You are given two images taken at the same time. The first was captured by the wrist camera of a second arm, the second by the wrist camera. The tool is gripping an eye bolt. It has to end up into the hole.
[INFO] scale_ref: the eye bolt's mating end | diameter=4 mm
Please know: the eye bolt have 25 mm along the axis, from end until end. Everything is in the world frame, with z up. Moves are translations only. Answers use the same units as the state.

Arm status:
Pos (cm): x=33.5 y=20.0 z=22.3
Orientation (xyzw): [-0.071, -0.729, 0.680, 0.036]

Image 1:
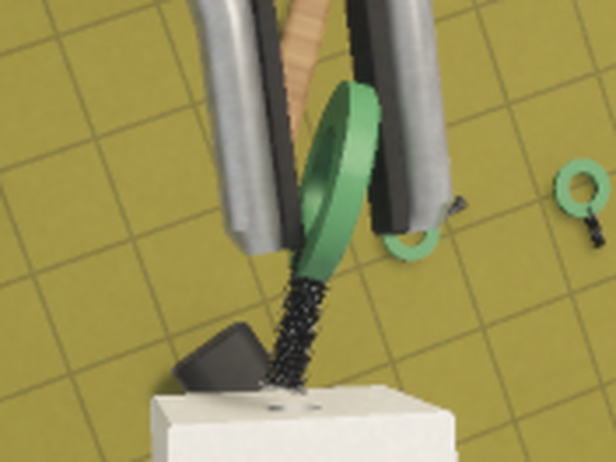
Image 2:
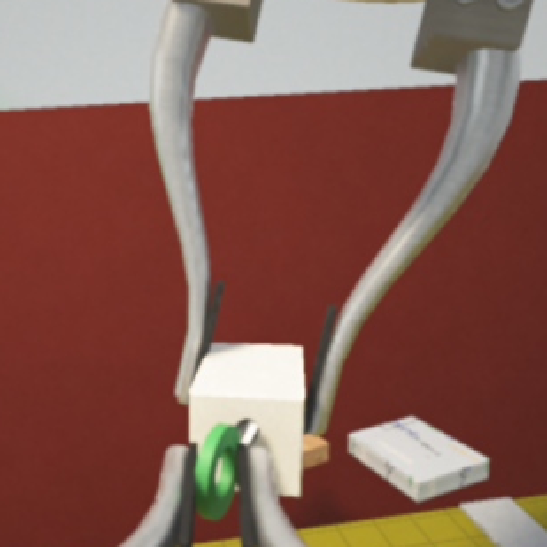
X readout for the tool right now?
33.5 cm
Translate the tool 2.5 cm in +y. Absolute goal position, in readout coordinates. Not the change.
x=33.5 y=22.5 z=22.3
